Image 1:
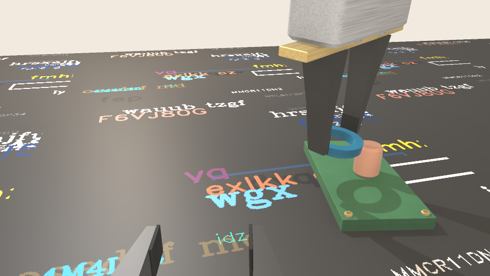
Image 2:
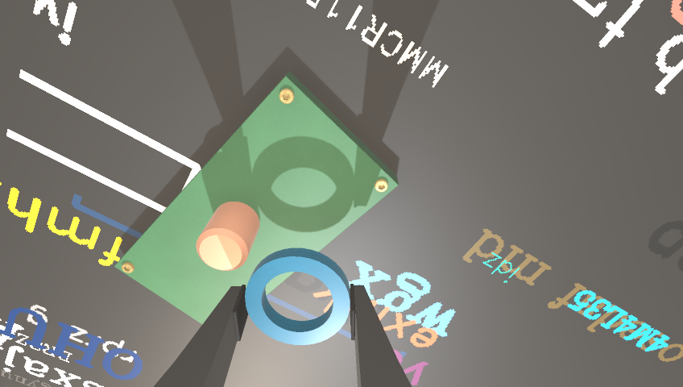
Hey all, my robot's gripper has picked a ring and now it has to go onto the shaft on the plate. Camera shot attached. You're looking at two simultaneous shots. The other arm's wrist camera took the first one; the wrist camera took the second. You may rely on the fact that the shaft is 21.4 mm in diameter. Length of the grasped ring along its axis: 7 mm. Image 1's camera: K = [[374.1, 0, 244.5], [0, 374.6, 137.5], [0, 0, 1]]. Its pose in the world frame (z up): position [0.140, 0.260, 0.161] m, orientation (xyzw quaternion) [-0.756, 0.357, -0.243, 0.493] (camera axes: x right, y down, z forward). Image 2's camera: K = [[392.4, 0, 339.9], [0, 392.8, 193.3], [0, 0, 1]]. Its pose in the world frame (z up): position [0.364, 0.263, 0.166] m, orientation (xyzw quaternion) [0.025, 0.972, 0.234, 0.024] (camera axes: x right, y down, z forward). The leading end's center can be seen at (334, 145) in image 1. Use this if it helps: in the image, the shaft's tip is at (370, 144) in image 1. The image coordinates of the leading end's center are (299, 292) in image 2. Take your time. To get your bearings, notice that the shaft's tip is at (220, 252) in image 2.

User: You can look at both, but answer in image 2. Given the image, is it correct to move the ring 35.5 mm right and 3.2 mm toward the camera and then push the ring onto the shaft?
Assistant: No. That move goes the wrong way. Swing the ring's rear end 3 deg right and 6 deg away from the camera, pivoting on its leading end. Shift the ring 35.5 mm left and 3.2 mm toward the camera. Then slide it straight on.
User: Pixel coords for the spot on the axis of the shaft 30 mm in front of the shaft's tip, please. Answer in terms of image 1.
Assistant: (375, 109)
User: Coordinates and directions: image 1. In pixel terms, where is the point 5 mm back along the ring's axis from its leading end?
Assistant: (335, 139)
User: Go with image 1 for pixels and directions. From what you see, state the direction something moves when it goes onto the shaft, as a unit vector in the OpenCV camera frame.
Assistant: [-0.01, 0.92, 0.40]
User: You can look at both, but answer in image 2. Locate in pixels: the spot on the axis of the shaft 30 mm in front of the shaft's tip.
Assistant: (193, 305)
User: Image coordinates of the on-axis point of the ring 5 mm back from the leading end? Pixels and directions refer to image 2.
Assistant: (297, 299)
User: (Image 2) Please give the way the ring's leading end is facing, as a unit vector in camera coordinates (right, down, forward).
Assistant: [0.04, -0.35, 0.93]
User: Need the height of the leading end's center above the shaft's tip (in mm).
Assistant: 5.2 mm
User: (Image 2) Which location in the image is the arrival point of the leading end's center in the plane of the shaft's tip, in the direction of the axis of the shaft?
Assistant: (301, 284)
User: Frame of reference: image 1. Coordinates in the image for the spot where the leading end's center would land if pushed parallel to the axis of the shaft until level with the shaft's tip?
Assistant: (333, 151)
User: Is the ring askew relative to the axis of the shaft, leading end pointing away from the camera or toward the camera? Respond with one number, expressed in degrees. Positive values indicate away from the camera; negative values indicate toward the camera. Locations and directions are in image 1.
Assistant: 2
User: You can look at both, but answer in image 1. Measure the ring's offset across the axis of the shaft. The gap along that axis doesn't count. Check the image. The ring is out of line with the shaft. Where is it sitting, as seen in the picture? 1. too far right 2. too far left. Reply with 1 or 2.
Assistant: 2
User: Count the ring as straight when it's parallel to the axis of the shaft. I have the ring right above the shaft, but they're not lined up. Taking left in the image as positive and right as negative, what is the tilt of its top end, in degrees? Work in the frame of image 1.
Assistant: -6°
